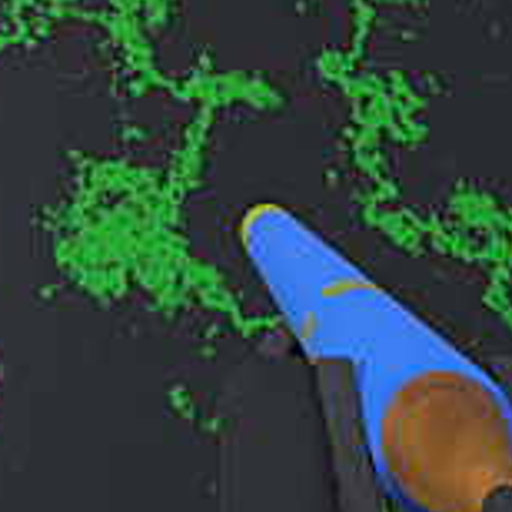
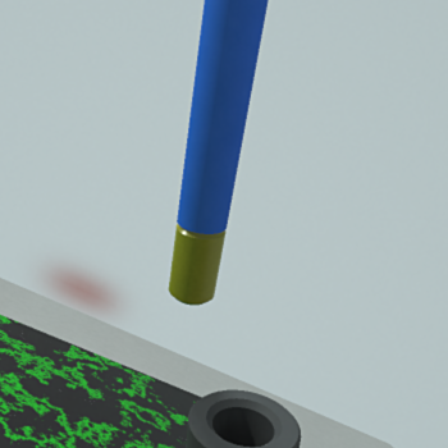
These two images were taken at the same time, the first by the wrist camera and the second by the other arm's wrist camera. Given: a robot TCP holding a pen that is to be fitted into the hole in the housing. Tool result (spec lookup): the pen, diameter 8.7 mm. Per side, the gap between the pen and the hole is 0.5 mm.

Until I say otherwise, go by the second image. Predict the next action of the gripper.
Swing the pen's rear end 5° to the left and 8° further from the camera, pivoting on its leading end. Move the pen 11 mm to the right and 18 mm nearer to the camera. Then guide it straight in.
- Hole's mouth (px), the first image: (316, 366)
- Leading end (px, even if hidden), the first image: (267, 232)
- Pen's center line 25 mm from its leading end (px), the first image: (281, 248)
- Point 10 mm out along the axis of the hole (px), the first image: (319, 368)
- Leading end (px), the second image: (190, 295)
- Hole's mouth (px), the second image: (243, 420)
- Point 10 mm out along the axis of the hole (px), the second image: (249, 366)
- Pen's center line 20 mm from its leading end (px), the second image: (206, 195)
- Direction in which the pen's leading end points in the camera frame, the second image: [-0.08, 0.87, 0.49]
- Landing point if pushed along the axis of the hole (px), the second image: (187, 354)
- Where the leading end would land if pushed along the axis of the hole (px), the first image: (266, 237)
